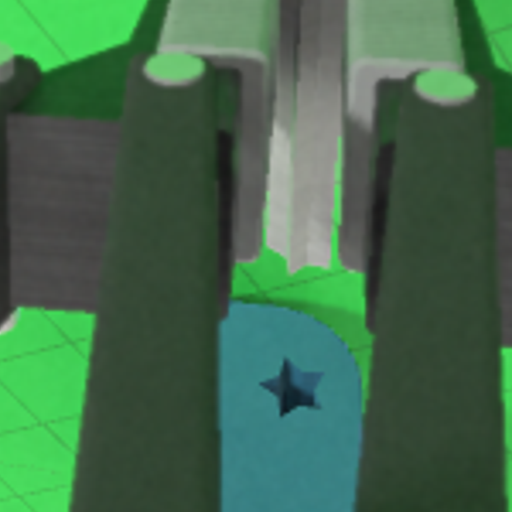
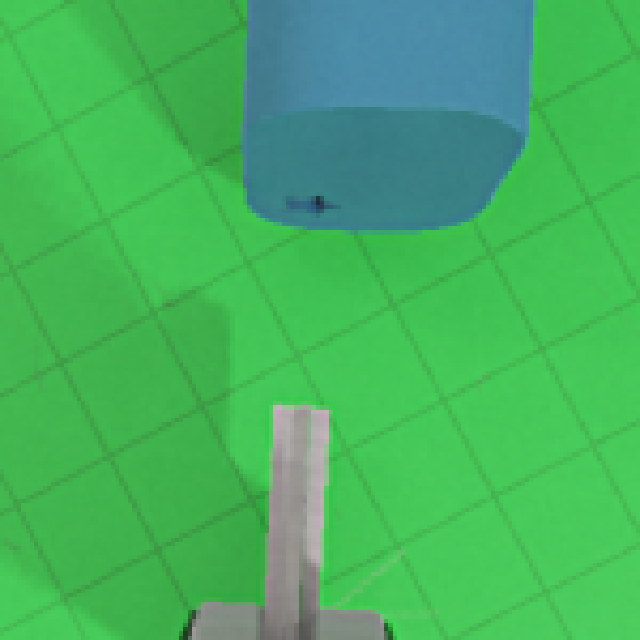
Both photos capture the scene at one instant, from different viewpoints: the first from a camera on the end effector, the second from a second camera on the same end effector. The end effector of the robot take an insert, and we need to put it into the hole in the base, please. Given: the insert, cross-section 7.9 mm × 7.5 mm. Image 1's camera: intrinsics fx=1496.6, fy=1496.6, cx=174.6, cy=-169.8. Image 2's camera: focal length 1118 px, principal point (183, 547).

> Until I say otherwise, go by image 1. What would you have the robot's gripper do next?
It's lined up and straight, so push it straight in.
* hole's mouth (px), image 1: (294, 387)
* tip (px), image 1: (301, 248)
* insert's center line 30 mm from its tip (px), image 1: (310, 67)
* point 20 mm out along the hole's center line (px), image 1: (299, 291)
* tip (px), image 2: (298, 409)
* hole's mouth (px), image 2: (309, 205)
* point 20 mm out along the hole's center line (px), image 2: (301, 351)
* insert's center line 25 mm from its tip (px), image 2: (289, 590)
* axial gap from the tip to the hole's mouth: 28.0 mm
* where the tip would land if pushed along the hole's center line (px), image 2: (309, 205)
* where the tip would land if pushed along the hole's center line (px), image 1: (294, 387)
